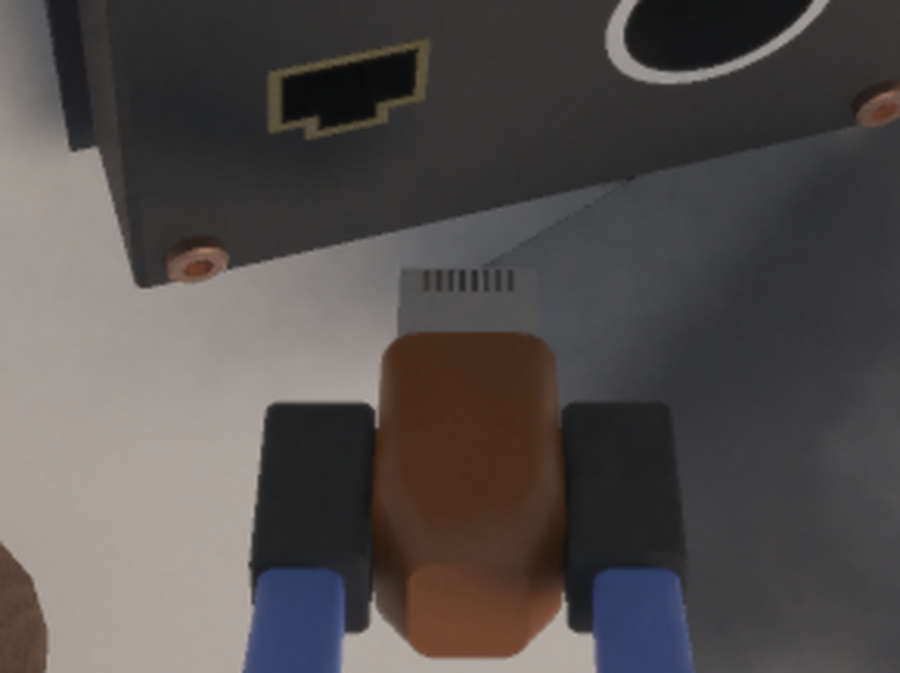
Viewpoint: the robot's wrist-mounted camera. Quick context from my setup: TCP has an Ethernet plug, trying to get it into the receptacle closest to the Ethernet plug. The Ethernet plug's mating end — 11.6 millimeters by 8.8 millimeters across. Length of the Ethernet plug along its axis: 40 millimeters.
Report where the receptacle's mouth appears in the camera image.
[348, 86]

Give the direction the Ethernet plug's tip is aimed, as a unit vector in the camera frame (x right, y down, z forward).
[0.00, -0.49, 0.87]

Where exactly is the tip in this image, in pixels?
[468, 299]

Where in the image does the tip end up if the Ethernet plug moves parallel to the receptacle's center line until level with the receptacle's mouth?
[411, 138]

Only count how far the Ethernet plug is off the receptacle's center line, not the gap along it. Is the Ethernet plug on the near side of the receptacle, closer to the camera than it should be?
No

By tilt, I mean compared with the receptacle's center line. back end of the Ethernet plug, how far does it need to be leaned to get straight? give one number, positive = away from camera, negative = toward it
+31.4°

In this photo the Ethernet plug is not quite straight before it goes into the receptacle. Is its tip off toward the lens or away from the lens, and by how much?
Away from the lens, 31.4°

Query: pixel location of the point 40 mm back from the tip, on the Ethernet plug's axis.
[468, 610]

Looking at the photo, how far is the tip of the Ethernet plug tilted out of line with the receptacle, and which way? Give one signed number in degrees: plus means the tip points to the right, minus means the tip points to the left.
10.9°

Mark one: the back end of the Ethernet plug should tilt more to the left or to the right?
right

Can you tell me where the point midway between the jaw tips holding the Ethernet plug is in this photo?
[468, 438]

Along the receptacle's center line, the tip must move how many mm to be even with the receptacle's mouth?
17.1 mm
